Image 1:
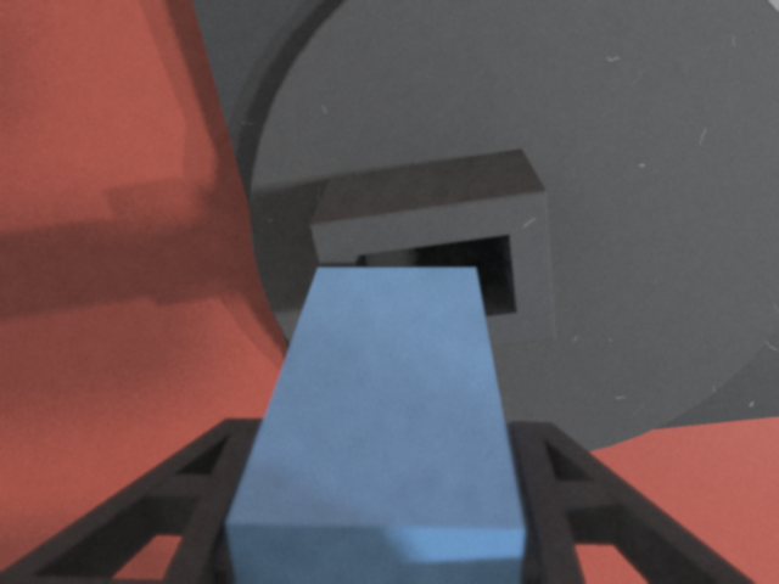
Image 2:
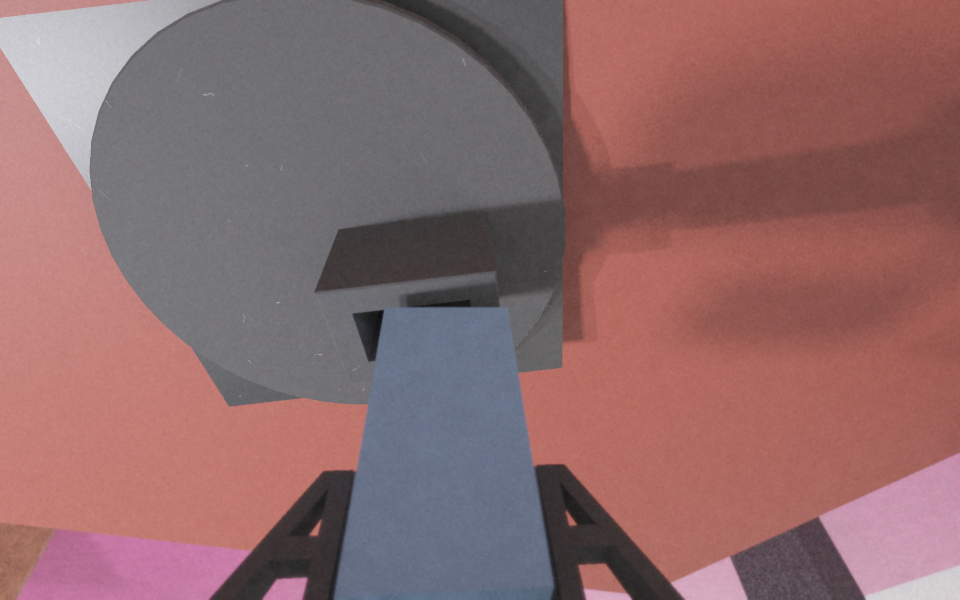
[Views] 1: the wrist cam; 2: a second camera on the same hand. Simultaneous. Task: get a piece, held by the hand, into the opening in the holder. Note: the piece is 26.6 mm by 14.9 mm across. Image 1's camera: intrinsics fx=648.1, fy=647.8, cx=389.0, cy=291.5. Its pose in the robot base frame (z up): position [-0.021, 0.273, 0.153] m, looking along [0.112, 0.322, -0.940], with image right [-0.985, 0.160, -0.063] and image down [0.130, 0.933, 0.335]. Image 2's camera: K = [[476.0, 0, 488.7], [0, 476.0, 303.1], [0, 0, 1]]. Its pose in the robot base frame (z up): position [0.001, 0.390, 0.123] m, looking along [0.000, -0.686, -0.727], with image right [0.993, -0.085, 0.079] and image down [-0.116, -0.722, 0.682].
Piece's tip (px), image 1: [396, 307]
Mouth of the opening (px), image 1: [436, 284]
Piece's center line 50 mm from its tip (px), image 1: [380, 526]
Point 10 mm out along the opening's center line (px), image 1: [438, 310]
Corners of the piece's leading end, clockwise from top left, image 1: [317, 267], [475, 267], [472, 344], [323, 343]
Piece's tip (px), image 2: [446, 333]
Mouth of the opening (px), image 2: [417, 332]
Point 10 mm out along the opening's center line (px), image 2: [414, 361]
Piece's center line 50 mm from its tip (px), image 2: [446, 560]
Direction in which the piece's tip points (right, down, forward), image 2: [-0.07, -0.60, 0.80]
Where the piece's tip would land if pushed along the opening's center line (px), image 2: [446, 323]
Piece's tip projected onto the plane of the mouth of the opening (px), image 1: [397, 297]

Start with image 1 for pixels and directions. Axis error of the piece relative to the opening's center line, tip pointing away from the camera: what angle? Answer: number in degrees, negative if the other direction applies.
0

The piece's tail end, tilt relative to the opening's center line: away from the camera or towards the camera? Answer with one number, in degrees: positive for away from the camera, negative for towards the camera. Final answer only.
0

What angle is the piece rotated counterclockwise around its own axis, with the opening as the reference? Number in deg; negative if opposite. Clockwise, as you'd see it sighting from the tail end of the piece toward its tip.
-8

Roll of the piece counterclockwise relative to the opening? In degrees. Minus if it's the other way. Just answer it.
-8

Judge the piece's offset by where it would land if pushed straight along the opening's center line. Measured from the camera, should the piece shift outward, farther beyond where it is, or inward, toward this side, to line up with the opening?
Inward

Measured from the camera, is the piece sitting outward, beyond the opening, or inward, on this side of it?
Outward

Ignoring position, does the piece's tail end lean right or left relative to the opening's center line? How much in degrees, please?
0 deg
